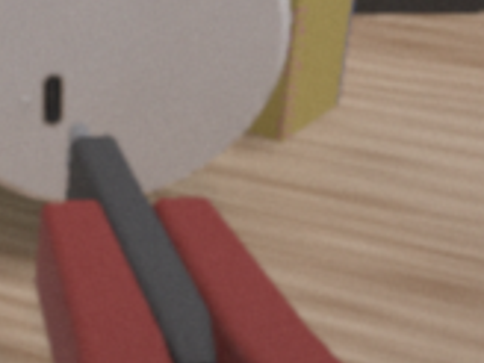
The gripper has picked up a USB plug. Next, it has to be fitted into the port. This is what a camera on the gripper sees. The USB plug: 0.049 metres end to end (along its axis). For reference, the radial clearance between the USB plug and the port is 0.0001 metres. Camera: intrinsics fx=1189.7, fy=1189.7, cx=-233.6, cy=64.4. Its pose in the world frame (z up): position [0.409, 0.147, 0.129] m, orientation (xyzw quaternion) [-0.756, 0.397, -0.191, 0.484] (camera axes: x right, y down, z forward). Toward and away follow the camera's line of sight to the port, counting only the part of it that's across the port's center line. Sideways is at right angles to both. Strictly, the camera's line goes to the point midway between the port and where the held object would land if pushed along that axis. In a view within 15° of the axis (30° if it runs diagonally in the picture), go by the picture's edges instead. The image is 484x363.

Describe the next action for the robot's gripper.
Twist the USB plug 3.7° anticlockwise, as seen from its rear end. Then guide it straight in.
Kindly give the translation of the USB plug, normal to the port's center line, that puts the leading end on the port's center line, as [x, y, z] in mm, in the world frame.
[0.0, 0.0, 0.0]
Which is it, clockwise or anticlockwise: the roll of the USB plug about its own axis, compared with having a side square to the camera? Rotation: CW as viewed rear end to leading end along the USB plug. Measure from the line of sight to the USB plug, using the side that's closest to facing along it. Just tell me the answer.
clockwise
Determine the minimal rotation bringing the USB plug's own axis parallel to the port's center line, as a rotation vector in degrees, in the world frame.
[0, 1, 0]
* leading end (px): (75, 146)
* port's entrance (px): (53, 100)
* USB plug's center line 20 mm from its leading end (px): (115, 230)
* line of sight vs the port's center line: 32.4°
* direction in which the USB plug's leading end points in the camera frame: [-0.02, -0.47, 0.88]
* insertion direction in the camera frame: [-0.02, -0.46, 0.89]
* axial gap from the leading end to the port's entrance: 13.3 mm
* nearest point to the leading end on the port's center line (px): (75, 146)
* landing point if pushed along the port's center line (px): (53, 100)
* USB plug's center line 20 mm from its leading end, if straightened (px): (115, 229)
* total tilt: 0.8°
